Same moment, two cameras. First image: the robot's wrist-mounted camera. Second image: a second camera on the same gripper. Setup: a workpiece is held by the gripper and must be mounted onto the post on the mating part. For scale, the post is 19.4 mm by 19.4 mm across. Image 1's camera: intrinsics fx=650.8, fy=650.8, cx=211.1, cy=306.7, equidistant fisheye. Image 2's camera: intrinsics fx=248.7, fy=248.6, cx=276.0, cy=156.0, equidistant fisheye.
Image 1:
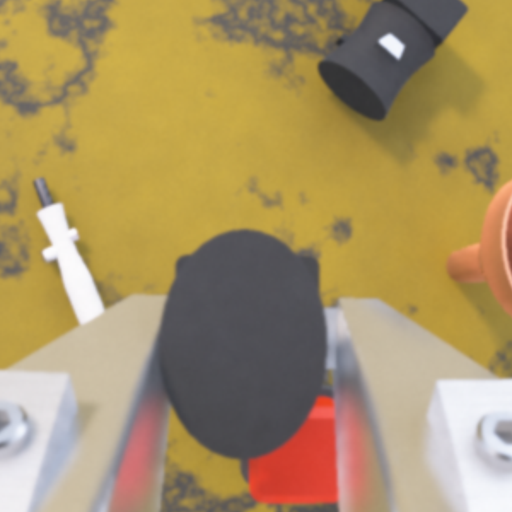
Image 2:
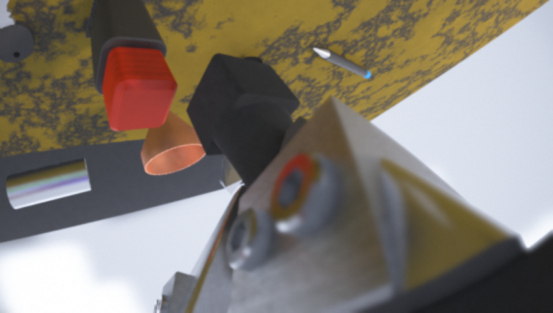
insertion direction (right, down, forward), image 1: [0.07, 0.03, 1.00]
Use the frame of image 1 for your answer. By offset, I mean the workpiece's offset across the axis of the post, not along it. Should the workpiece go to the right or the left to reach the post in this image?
The right
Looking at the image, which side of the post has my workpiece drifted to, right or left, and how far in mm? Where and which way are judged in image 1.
Left, 10 mm
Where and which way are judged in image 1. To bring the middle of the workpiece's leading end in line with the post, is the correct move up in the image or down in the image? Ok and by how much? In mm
26 mm down
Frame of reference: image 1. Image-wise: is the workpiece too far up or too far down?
Too far up
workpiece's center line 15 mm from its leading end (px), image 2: [249, 119]
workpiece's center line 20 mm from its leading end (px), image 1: [246, 329]
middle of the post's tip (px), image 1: [299, 457]
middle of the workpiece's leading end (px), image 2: [228, 87]
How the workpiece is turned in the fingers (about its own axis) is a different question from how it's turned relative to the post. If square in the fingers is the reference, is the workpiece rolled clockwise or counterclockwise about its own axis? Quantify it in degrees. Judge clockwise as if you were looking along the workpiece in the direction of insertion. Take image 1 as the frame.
0 degrees
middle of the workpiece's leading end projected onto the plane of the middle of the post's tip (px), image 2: [227, 86]
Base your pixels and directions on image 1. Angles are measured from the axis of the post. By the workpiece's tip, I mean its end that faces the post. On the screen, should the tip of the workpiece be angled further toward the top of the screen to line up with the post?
No
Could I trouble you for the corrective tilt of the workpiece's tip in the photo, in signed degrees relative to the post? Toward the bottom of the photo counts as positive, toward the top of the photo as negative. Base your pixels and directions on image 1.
+4°
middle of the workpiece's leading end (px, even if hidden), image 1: [247, 321]
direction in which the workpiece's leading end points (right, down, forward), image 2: [-0.50, -0.78, 0.38]
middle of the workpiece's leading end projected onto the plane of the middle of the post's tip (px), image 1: [247, 321]
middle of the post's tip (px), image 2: [144, 110]
